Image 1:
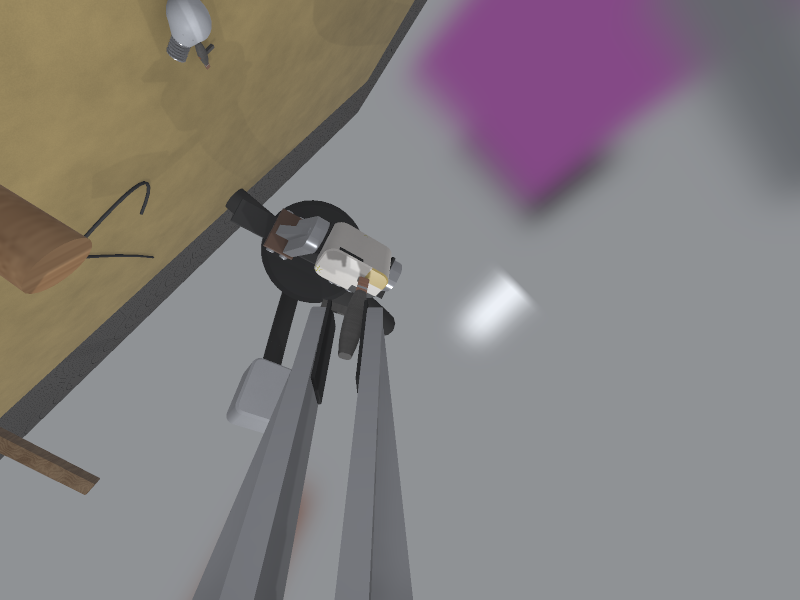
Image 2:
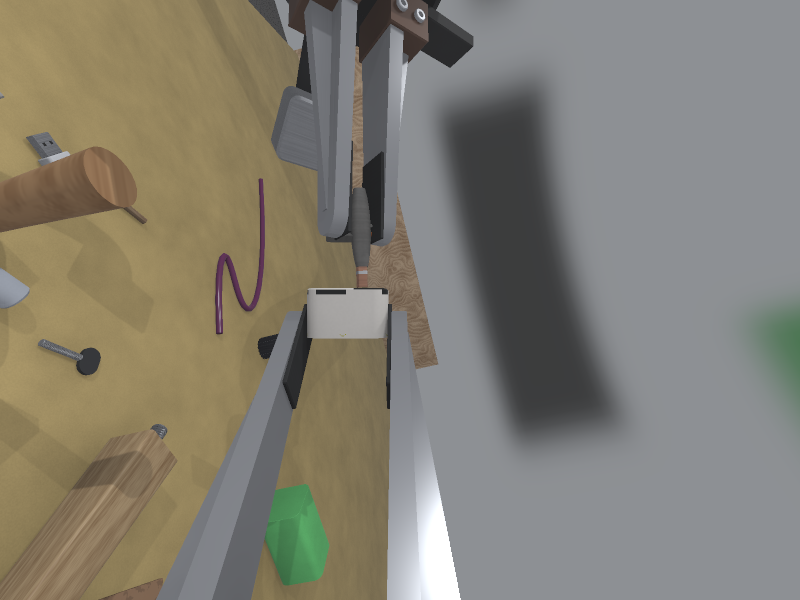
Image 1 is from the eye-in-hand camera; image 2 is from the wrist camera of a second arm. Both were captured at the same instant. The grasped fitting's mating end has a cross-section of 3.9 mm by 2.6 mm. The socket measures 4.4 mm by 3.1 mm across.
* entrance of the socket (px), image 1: [362, 280]
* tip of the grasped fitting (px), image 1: [363, 279]
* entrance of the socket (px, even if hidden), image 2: [362, 289]
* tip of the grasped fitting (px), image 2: [362, 287]
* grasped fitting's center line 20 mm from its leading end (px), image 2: [360, 229]
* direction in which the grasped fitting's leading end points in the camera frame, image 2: [0.04, 1.00, -0.02]
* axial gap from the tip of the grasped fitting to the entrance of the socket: 0.7 mm
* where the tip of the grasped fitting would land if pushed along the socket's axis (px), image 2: [362, 289]
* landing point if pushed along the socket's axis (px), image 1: [364, 278]
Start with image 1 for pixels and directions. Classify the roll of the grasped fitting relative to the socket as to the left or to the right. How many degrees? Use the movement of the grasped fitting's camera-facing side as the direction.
Can't tell exactly from this view: somewhere between 19° left and 14° right. I'd look again from closer, or from another side.
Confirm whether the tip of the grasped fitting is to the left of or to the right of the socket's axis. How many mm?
0.5 mm right
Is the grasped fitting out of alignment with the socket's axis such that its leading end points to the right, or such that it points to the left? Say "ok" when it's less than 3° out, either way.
ok
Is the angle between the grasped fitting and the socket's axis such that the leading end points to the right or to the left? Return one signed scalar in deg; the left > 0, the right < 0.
-2
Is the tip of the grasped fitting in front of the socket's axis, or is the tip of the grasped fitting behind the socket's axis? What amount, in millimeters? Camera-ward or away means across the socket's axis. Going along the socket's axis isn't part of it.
1.3 mm in front
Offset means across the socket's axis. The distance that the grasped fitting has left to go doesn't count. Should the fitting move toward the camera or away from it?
away
